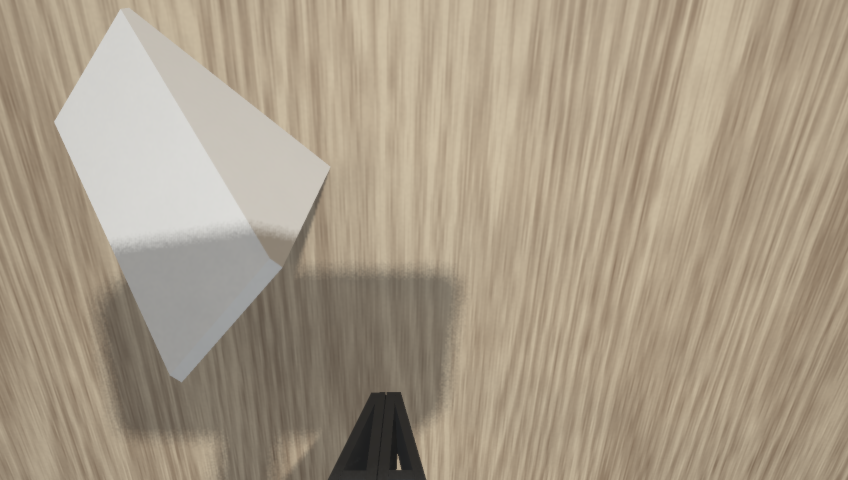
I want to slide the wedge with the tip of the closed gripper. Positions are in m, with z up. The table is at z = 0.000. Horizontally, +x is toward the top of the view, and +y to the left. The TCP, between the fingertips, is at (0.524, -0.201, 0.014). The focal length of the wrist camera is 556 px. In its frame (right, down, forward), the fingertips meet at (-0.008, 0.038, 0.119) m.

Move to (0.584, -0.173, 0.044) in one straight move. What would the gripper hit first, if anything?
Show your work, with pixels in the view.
Path of the gripper's tip: (387, 417) to (129, 218)
Height above the table: 0.014 m to 0.044 m
After 0.040 m, a finger hits the wedge at (221, 336).
Answer: The wedge

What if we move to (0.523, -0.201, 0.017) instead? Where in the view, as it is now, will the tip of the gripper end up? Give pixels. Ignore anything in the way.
(387, 430)

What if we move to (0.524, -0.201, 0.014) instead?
(389, 417)

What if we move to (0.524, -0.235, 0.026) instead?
(557, 459)
